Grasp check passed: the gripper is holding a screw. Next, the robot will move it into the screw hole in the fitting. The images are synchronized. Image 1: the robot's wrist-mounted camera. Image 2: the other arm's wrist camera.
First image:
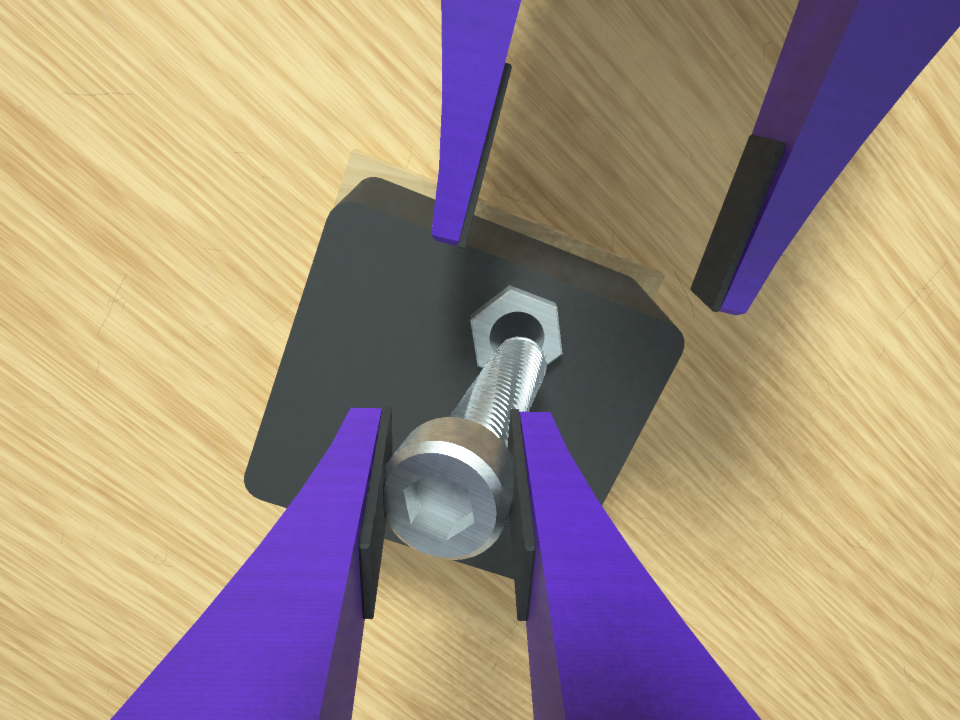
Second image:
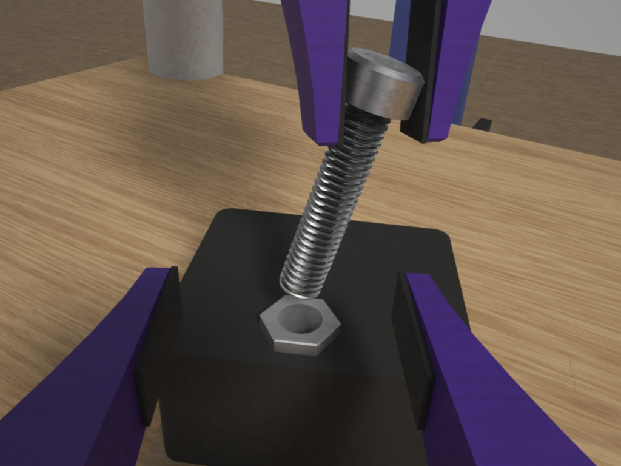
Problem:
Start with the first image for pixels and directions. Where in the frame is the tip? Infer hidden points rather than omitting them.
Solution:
[520, 362]

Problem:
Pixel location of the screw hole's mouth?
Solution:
[517, 337]

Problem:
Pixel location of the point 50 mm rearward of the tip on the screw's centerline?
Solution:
[462, 465]

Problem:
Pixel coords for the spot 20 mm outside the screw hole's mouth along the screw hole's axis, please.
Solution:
[524, 370]

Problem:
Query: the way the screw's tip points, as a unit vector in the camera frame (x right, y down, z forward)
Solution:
[0.23, -0.31, 0.92]

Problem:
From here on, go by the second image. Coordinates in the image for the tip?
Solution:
[299, 286]

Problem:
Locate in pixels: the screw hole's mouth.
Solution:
[300, 318]

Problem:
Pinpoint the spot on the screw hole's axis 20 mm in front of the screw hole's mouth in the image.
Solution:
[304, 258]

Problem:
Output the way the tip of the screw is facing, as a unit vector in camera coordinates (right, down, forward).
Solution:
[-0.31, 0.83, 0.46]

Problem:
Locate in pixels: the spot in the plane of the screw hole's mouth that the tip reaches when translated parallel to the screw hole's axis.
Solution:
[297, 312]

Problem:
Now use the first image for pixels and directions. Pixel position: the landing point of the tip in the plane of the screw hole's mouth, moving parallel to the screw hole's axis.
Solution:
[517, 347]

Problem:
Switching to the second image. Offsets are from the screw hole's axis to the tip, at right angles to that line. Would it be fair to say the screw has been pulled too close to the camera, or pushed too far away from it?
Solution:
pushed

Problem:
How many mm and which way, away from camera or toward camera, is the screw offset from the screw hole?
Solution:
2.2 mm away from the camera.

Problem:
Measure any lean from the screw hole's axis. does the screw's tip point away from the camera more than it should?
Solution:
no

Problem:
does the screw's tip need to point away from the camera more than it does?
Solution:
yes

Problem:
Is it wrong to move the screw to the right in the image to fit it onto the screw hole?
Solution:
No

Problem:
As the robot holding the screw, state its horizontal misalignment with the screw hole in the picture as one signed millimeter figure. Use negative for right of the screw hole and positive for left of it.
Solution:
+0.9 mm

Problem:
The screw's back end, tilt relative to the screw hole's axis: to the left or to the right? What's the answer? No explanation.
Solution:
Right

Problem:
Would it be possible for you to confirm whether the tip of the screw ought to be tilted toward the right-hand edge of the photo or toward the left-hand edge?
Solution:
It ought to be tilted toward the right-hand edge.
